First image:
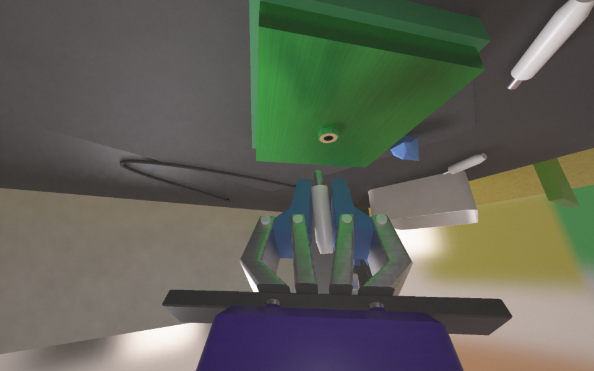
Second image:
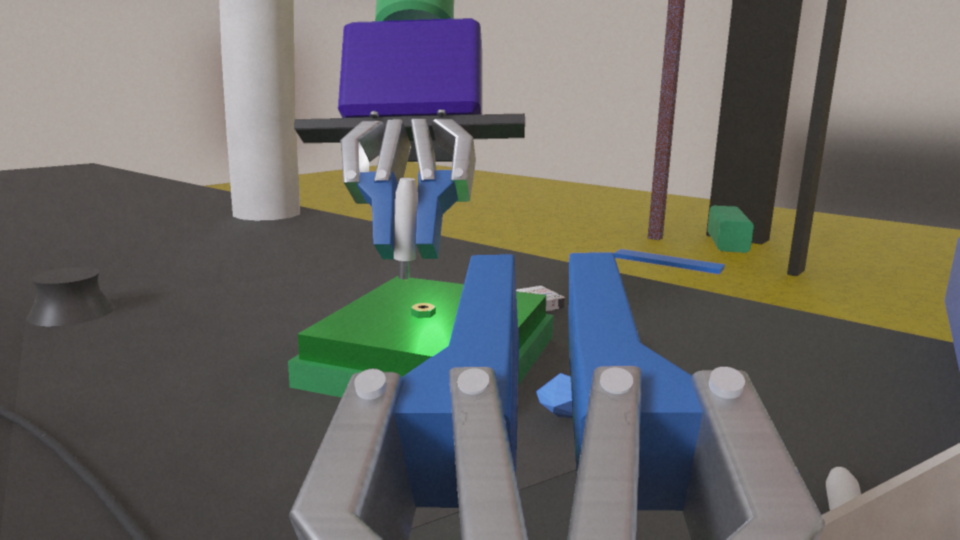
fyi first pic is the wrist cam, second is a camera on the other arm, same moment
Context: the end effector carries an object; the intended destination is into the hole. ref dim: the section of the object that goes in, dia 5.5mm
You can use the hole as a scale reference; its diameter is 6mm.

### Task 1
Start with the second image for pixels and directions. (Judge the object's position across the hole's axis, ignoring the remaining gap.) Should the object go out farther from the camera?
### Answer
Yes
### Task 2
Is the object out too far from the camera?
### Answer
No
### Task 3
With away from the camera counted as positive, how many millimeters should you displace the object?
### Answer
8.8 mm
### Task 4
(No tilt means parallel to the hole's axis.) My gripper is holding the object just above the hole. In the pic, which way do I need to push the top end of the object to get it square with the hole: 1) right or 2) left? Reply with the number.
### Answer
2
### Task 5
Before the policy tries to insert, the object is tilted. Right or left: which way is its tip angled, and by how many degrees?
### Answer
Left, 3 degrees
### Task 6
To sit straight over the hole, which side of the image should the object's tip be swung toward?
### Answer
Right
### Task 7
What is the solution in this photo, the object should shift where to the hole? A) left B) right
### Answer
B
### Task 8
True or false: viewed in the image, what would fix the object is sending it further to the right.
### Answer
True
